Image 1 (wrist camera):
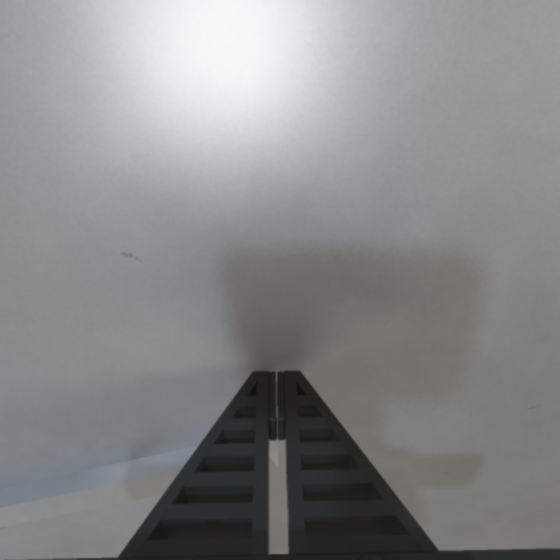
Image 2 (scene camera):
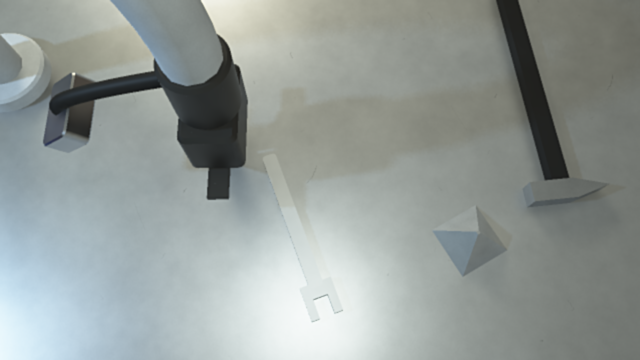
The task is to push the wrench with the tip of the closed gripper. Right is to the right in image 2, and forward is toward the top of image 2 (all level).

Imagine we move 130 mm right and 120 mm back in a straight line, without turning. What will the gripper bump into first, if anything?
The wrench
